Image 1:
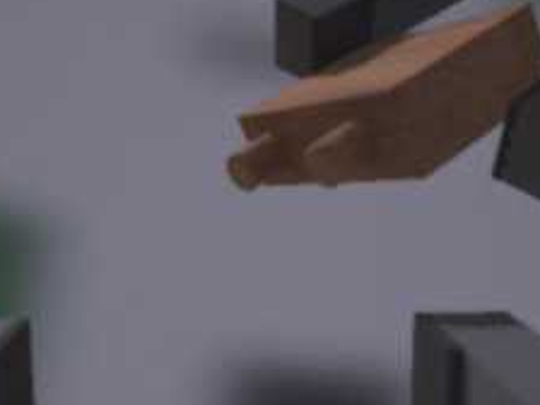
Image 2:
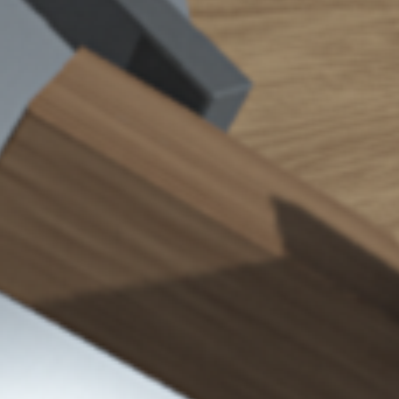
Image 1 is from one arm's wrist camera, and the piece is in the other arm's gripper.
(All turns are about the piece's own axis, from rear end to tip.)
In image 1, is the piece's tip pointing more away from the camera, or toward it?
Toward

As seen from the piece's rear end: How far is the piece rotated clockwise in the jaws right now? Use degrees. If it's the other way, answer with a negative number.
32
